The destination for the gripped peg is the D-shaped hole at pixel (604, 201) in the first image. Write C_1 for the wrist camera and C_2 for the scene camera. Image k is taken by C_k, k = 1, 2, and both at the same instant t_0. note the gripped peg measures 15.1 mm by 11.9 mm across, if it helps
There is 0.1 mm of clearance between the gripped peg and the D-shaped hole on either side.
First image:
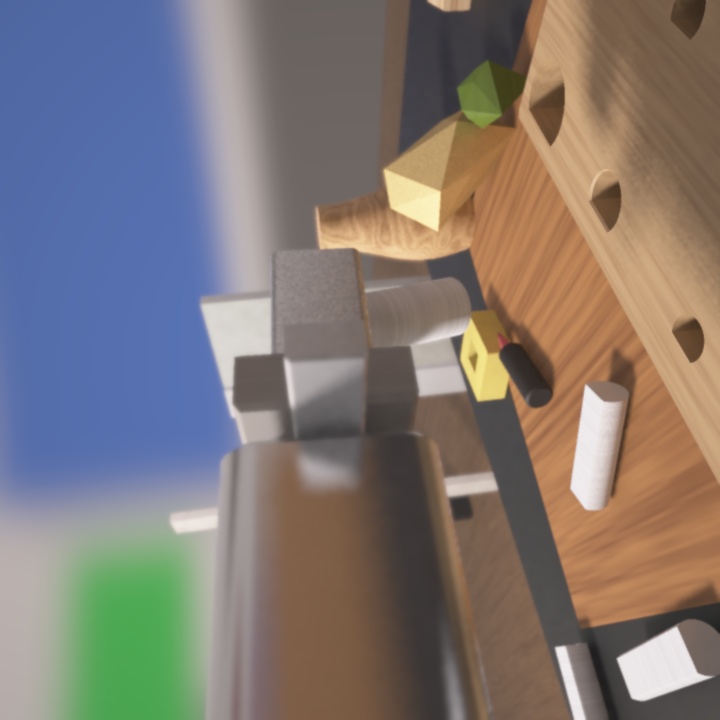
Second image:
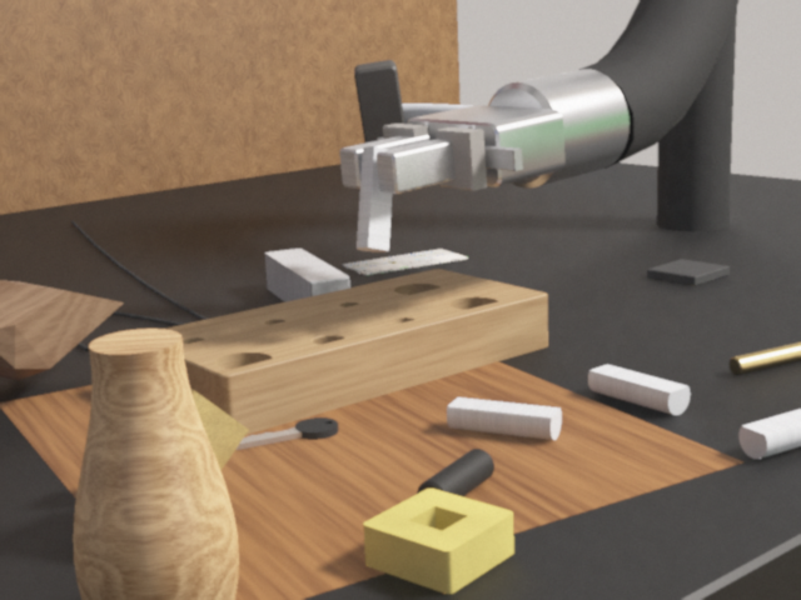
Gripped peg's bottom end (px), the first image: (452, 306)
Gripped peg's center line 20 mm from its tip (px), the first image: (386, 320)
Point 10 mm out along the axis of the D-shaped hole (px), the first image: (568, 204)
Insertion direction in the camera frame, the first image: [0.99, -0.11, 0.11]
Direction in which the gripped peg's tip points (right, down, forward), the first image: [0.88, -0.21, 0.43]
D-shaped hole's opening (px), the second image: (327, 339)
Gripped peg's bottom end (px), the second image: (372, 249)
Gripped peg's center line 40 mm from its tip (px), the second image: (377, 165)
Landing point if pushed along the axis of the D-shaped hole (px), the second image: (377, 338)
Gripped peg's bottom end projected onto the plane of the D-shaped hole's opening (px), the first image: (609, 291)
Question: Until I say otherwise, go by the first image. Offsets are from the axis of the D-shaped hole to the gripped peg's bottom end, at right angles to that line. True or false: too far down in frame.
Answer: True
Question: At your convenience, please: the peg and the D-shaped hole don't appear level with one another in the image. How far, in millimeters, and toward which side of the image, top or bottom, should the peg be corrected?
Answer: Toward the top, 23.6 mm
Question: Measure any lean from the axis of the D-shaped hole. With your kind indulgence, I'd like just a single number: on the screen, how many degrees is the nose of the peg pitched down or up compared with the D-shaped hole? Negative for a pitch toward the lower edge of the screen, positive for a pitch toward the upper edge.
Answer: +4°
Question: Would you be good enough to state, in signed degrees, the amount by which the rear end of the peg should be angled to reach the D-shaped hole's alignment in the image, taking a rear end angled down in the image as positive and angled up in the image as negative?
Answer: -4°
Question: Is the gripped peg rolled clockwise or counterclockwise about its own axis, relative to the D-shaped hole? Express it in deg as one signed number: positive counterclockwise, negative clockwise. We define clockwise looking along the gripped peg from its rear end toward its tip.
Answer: +2
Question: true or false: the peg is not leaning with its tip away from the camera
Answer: false
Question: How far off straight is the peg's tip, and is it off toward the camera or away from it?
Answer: 20°, away from the camera
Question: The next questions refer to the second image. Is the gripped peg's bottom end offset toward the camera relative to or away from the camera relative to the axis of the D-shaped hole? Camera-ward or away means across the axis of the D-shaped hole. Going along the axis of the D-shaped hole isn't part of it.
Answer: Toward
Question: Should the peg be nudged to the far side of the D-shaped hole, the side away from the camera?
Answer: Yes
